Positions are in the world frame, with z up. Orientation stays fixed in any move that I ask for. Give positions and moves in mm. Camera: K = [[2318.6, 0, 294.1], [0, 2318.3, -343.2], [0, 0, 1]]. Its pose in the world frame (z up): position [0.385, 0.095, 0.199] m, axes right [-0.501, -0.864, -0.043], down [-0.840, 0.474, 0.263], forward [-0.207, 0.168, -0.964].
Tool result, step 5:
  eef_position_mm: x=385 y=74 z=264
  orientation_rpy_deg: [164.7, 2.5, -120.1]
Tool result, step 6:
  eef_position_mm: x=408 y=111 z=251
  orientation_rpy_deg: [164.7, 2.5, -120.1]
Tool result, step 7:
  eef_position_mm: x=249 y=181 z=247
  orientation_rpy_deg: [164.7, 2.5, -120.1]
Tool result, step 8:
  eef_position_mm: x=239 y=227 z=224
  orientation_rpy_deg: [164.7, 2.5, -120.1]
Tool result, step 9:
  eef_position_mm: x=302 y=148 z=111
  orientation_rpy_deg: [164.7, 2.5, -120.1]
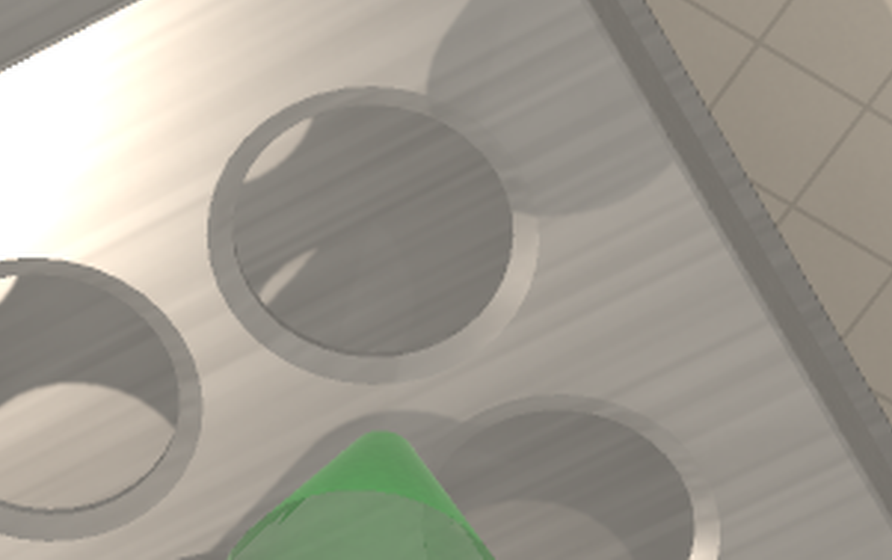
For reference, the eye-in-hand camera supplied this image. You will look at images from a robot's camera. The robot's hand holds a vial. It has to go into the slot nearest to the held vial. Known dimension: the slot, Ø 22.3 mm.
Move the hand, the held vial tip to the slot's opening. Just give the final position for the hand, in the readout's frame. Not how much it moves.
x=307 y=146 z=90

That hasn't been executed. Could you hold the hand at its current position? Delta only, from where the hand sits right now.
x=0 y=0 z=0
